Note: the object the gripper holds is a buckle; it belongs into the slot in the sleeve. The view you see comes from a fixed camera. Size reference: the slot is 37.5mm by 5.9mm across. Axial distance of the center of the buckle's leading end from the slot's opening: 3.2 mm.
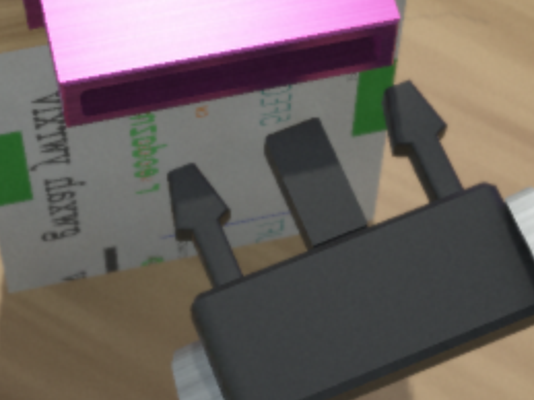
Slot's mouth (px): x=232, y=75
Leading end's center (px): x=289, y=132
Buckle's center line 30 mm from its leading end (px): x=387, y=346
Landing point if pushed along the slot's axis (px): x=283, y=111
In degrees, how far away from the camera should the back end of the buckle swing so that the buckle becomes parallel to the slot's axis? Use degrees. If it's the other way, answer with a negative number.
-11
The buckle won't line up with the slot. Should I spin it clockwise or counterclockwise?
Spin it 3° clockwise.
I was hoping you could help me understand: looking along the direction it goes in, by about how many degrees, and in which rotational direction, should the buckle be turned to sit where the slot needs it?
3° clockwise
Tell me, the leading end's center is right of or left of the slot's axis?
Right
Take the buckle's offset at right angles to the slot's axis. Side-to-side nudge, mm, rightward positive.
-4.9 mm
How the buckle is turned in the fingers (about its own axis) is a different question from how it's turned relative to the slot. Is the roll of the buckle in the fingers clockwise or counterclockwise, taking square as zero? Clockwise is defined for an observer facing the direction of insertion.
Clockwise
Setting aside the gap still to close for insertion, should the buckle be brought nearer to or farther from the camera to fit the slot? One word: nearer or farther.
nearer
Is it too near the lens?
No
